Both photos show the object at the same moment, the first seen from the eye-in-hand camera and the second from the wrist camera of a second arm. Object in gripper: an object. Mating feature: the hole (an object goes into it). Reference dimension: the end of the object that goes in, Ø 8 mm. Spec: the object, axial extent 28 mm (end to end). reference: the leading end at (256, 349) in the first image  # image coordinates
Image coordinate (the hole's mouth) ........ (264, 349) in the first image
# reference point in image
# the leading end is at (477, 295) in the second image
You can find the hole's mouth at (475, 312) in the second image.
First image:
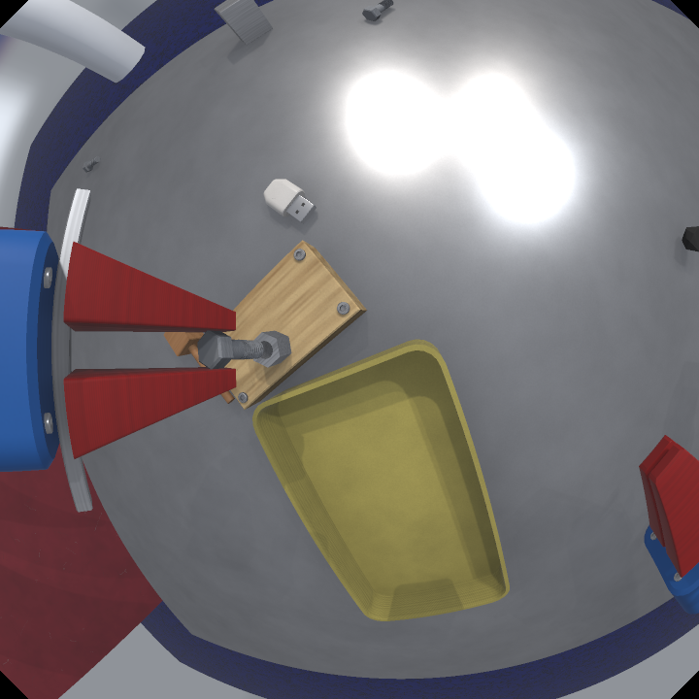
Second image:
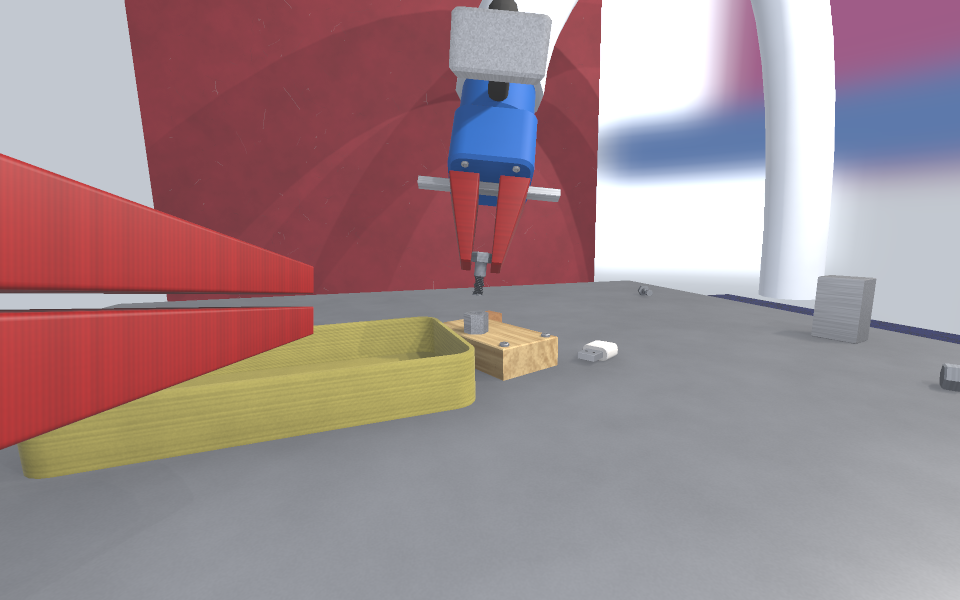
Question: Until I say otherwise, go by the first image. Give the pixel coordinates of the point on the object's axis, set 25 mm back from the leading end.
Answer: (214, 349)

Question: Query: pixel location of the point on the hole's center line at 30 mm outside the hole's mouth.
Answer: (226, 359)

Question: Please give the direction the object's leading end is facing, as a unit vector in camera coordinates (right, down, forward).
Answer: [0.35, 0.00, 0.94]

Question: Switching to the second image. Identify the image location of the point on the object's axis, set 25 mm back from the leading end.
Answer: (481, 257)

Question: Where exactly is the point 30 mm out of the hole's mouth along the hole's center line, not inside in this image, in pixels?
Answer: (475, 268)

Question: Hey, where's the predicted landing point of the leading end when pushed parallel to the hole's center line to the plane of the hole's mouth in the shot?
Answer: (478, 313)

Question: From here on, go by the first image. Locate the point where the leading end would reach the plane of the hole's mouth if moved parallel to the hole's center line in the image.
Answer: (270, 346)

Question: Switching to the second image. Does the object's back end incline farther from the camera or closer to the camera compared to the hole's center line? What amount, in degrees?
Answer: Farther, 7 deg

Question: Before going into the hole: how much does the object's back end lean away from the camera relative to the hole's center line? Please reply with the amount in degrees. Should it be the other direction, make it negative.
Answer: 7

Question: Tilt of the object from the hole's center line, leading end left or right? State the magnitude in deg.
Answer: Left, 7 deg

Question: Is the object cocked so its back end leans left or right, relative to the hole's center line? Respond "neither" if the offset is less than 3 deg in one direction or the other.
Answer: Right

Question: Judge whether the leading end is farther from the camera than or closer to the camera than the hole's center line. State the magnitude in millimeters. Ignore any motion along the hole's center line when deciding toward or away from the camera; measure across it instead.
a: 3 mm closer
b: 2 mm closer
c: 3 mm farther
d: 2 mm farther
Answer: a

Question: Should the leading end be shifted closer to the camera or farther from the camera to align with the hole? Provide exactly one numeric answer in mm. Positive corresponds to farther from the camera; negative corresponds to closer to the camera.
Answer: 3

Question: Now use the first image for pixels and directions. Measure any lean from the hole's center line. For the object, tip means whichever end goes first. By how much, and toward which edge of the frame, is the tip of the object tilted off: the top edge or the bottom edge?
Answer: 8° toward the bottom edge

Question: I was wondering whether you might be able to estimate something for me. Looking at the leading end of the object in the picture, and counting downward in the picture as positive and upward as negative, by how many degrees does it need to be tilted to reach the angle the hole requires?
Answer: -8°
